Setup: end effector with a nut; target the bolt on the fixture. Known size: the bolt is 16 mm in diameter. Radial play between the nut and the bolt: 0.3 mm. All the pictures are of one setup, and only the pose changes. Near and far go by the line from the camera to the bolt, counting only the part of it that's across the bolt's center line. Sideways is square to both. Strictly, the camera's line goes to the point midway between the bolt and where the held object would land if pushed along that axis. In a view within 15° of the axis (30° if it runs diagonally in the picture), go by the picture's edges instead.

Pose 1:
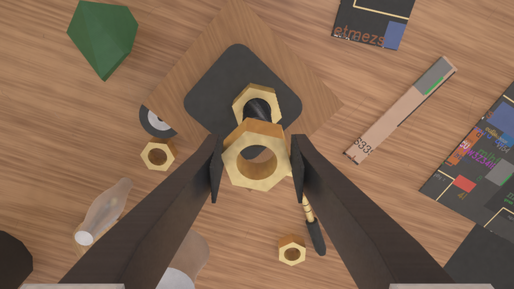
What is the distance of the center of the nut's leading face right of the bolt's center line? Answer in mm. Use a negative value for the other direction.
0.0
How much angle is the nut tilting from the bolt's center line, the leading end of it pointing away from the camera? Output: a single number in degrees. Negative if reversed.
-6
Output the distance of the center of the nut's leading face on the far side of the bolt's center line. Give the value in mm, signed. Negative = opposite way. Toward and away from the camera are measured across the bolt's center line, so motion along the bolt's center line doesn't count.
1.6
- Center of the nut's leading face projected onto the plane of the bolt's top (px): [257, 136]
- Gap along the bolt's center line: 13.0 mm

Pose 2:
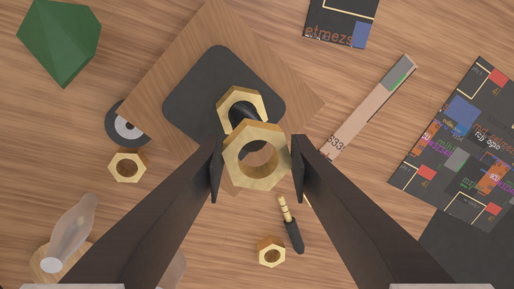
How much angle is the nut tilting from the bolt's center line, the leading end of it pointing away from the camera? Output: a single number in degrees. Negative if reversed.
6
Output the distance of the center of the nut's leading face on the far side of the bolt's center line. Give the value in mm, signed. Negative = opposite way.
2.7
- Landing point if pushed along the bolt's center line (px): [252, 142]
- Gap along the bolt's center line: 7.6 mm

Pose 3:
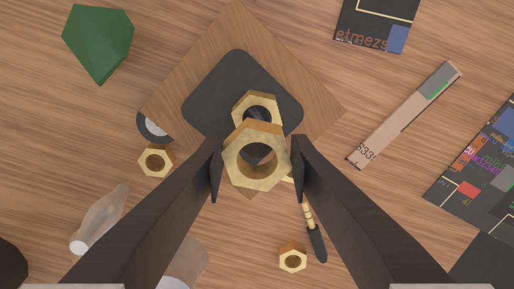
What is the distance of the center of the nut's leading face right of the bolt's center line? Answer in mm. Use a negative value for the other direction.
0.0
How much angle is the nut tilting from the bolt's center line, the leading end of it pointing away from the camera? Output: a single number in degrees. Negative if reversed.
0
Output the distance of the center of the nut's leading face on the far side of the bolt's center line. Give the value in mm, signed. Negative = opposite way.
0.0
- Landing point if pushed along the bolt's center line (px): [257, 143]
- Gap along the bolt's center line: 5.5 mm

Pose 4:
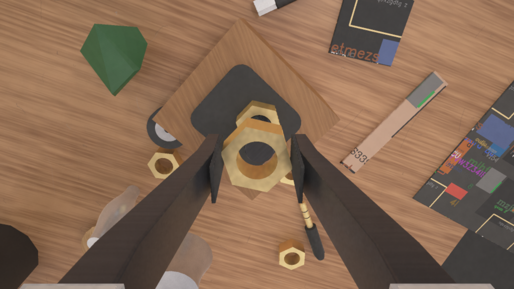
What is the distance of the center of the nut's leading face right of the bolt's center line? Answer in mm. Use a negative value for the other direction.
-1.1
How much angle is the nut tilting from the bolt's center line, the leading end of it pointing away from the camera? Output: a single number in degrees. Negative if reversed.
1
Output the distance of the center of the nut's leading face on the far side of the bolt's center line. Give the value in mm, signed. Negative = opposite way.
-10.6
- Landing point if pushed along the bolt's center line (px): [257, 130]
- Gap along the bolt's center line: 23.5 mm

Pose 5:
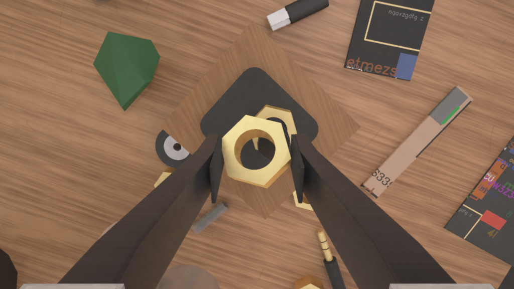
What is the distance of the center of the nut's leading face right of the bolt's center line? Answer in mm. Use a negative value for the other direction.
-6.7
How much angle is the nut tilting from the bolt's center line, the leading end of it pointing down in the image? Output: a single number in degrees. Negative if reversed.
25
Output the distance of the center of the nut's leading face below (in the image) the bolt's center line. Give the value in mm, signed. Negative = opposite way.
2.4
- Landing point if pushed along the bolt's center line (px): [259, 149]
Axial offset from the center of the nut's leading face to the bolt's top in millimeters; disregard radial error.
Hard to tell when looking along the axis: about 0 to 16 mm. A look from the side would help.

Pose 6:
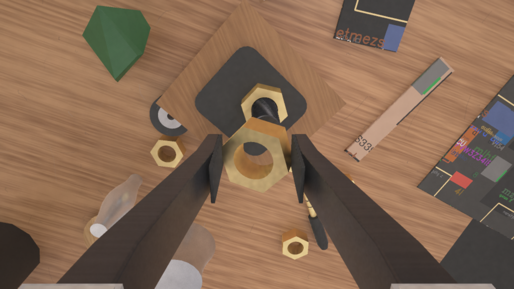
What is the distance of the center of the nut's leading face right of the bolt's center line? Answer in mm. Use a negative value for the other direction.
-2.7
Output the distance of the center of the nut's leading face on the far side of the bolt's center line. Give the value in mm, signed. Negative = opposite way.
-0.6
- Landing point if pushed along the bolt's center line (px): [260, 129]
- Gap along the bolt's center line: 25.1 mm

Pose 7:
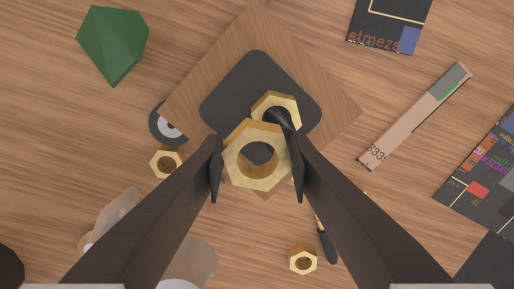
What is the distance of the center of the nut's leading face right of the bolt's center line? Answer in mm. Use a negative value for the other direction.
-12.0
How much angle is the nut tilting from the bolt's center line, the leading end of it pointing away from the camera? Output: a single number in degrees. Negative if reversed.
1
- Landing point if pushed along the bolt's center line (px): [255, 143]
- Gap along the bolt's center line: 5.6 mm
